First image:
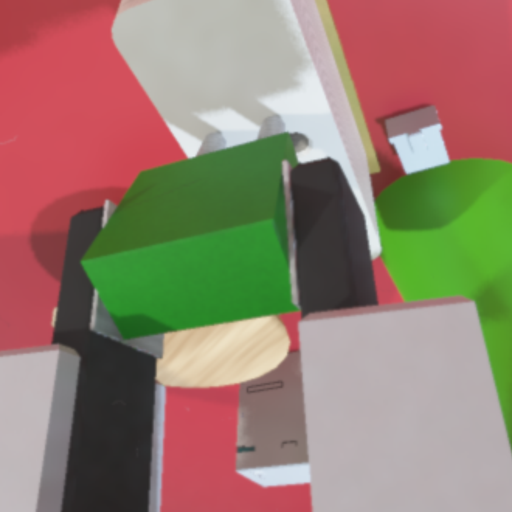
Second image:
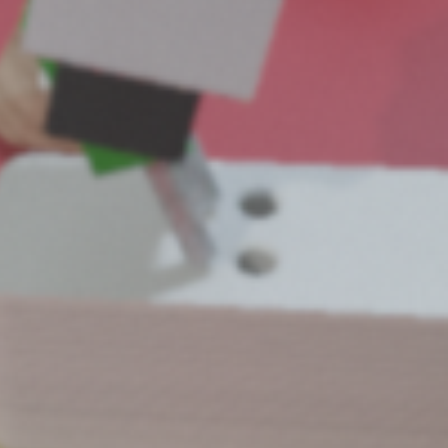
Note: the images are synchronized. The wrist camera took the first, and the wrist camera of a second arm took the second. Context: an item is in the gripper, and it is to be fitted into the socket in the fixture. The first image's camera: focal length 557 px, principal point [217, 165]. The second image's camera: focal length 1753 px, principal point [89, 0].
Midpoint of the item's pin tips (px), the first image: [243, 135]
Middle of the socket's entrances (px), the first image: [265, 152]
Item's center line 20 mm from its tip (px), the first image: [226, 185]
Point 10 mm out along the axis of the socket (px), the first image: [264, 189]
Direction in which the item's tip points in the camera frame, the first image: [0.18, -0.44, 0.88]
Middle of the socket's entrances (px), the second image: [257, 230]
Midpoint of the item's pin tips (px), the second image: [204, 227]
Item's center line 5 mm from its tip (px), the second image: [191, 199]
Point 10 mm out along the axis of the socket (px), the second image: [258, 174]
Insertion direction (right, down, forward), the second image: [0.03, 0.84, 0.54]
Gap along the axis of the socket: 1.7 mm
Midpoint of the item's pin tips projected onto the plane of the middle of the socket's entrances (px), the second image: [204, 236]
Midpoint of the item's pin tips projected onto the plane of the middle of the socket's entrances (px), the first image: [243, 129]
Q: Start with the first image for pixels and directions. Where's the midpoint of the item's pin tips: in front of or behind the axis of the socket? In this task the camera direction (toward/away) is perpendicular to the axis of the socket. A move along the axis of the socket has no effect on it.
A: In front
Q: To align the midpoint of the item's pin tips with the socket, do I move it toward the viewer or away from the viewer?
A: Away
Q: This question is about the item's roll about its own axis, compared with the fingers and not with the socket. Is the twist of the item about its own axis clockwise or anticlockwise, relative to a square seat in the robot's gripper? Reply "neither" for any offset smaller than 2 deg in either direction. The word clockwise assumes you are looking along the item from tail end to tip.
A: neither
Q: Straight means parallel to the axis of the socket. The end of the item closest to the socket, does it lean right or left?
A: It leans right.
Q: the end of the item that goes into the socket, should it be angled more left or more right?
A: left
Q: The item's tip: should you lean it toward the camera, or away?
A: toward
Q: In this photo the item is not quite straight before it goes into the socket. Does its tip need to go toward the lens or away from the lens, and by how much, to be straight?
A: Toward the lens, 20°
